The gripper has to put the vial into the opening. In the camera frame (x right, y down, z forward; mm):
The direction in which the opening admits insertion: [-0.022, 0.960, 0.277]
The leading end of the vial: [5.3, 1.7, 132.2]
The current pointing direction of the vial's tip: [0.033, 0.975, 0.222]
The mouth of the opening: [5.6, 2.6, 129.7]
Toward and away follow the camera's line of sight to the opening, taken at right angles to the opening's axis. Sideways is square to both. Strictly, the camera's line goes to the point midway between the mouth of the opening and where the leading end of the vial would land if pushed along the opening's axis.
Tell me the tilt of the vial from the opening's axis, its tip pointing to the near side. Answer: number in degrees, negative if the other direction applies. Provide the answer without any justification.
3

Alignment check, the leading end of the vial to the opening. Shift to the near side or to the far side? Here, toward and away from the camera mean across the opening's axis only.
Near side

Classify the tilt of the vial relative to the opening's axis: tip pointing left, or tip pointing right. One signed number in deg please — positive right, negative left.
3

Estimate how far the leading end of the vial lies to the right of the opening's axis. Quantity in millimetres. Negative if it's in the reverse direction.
0
